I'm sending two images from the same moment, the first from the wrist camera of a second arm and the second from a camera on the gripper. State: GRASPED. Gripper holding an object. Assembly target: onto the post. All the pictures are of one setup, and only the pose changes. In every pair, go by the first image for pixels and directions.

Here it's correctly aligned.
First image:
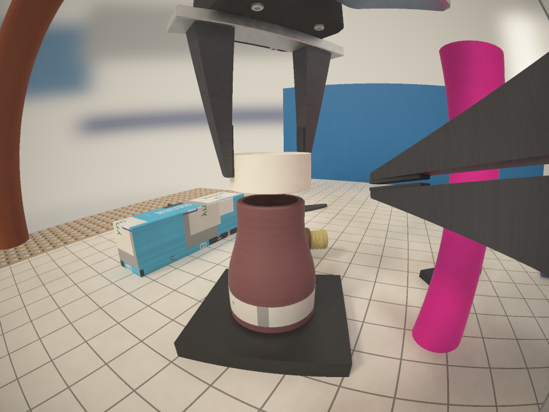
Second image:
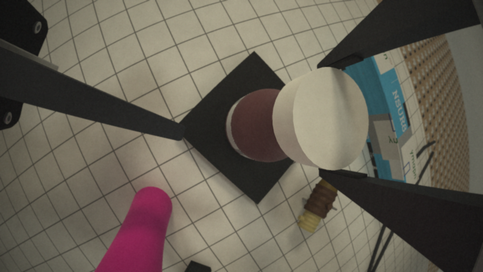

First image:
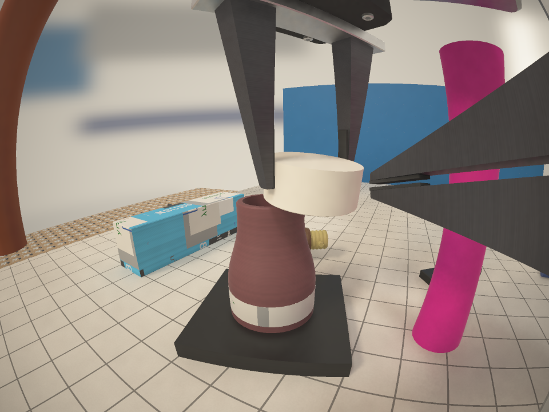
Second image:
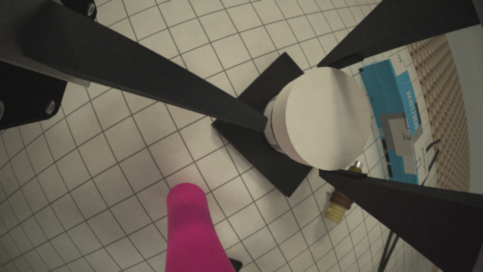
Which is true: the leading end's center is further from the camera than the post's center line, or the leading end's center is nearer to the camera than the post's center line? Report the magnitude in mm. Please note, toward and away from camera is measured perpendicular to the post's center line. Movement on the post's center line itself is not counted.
nearer, 18 mm
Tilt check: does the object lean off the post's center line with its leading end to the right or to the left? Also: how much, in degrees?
left, 5 degrees
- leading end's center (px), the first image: [310, 198]
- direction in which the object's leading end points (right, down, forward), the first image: [-0.08, 0.94, 0.34]

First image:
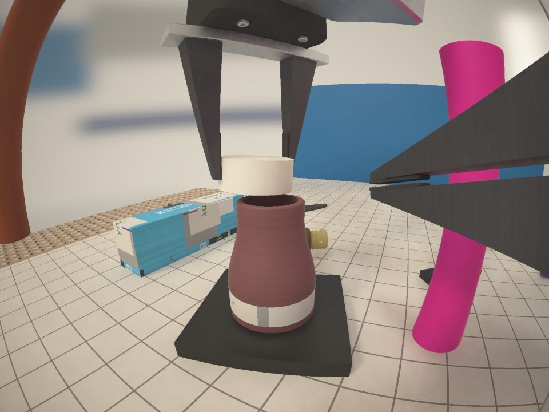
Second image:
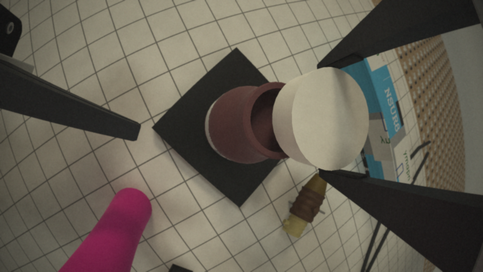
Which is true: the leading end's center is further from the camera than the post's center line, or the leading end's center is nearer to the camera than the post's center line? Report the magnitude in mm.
further, 11 mm
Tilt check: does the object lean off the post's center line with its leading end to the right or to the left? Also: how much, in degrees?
left, 3 degrees
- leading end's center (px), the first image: [254, 188]
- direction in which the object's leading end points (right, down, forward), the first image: [-0.05, 0.97, 0.24]

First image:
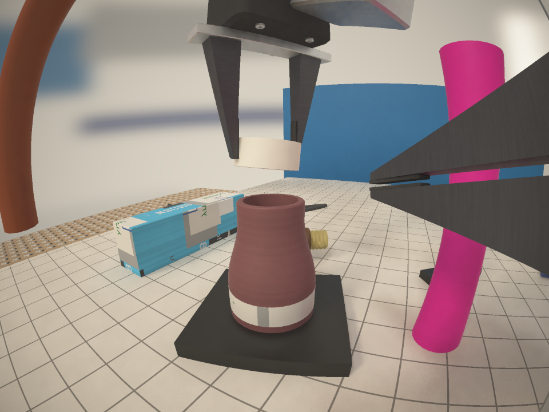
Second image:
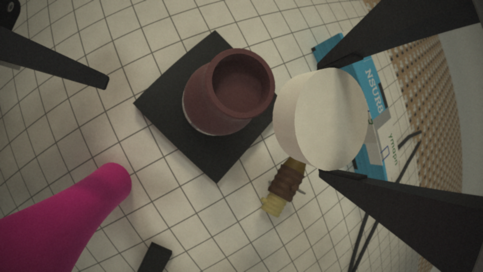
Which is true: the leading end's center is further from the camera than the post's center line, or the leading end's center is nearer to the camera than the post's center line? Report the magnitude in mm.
further, 32 mm
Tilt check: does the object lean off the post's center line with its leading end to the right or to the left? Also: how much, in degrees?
left, 6 degrees
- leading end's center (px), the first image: [266, 167]
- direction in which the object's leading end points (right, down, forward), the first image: [-0.08, 0.98, 0.17]
